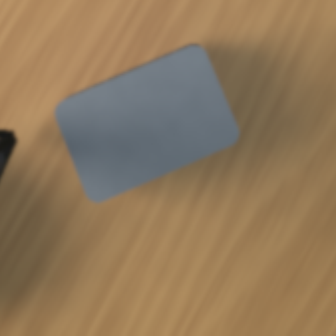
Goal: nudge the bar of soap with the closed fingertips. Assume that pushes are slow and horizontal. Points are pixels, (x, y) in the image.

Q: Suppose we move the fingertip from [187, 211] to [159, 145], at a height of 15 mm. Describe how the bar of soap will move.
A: It slides along with almost no turn.
